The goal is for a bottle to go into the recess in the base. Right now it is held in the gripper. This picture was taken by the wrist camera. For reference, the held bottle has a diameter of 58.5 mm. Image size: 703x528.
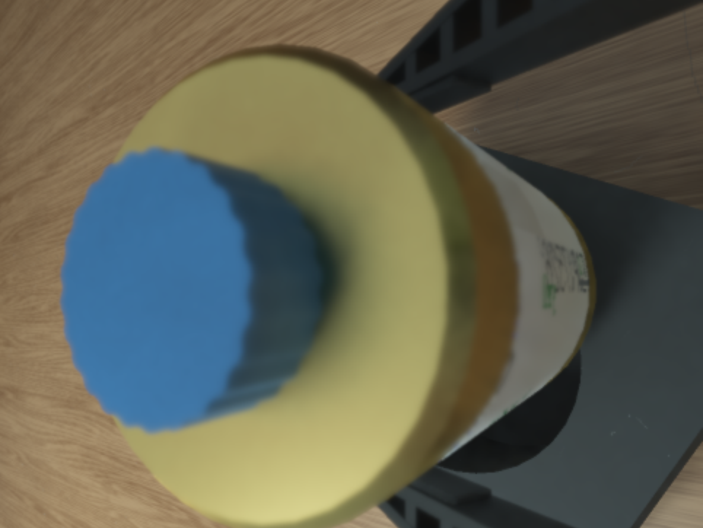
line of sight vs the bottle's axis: 17 degrees
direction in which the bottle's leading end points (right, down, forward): [0.64, 0.00, 0.77]
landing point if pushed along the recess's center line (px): (480, 289)
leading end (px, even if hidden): (460, 290)
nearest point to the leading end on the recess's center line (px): (427, 356)
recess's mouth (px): (447, 353)
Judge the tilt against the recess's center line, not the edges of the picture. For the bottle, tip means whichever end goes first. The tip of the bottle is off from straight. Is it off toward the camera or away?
away
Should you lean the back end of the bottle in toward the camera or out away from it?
away
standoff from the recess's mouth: 11 mm
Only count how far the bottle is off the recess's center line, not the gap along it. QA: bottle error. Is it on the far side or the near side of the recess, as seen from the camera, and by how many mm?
Near side, 12 mm
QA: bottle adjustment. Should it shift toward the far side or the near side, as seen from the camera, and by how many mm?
Far side, 12 mm
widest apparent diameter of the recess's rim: 245 px
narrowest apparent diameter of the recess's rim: 219 px
